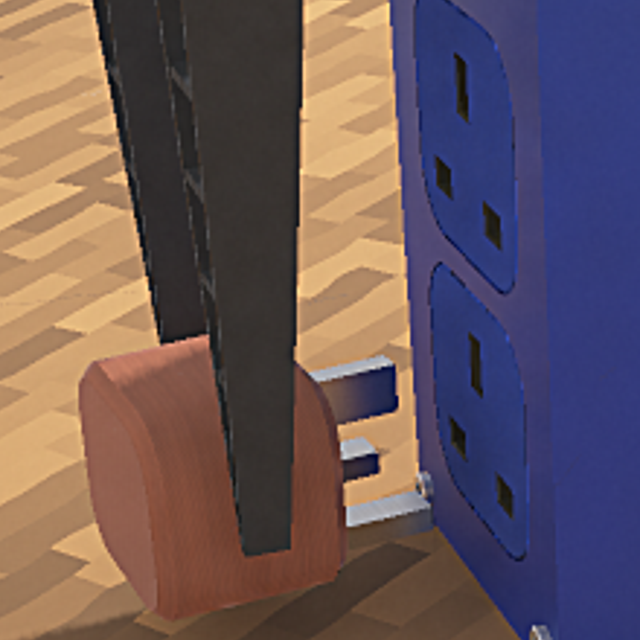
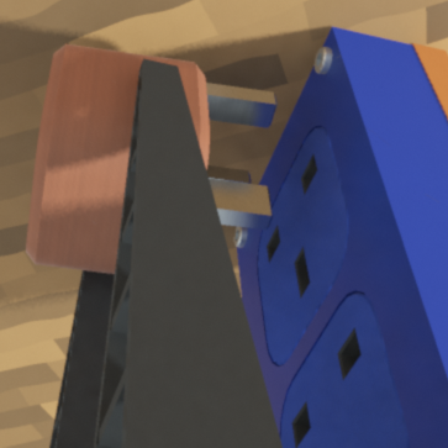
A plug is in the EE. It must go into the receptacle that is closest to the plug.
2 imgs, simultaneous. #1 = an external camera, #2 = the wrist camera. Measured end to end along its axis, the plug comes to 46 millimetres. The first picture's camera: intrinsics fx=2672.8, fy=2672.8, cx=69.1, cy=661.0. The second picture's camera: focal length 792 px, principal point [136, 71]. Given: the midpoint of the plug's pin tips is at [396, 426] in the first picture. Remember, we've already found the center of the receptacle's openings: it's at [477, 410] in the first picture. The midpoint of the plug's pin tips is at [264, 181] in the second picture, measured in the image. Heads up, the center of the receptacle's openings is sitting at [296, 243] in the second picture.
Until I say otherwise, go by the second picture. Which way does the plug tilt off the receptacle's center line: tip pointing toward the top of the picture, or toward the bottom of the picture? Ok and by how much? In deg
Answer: Up, 4 degrees
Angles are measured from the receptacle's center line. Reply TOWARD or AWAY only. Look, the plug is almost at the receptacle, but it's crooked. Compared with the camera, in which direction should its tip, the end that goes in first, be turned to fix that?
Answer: AWAY
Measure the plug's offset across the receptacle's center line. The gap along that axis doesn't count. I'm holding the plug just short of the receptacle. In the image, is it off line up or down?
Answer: up
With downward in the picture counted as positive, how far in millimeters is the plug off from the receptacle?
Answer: -11.1 mm
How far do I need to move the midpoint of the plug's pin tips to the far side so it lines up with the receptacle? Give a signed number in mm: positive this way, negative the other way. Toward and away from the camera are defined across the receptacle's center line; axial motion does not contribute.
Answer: 3.4
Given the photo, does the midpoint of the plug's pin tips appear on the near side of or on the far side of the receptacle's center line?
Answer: Near side
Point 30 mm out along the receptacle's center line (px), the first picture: [287, 448]
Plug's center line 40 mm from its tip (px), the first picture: [152, 485]
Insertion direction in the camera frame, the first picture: [0.97, -0.20, 0.11]
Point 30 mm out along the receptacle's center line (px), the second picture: [156, 216]
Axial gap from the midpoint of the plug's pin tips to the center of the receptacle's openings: 10.0 mm
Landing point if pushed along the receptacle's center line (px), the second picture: [311, 190]
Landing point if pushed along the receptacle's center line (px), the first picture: [457, 414]
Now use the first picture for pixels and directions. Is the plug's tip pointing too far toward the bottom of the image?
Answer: No
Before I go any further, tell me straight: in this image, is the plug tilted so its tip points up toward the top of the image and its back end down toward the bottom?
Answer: Yes
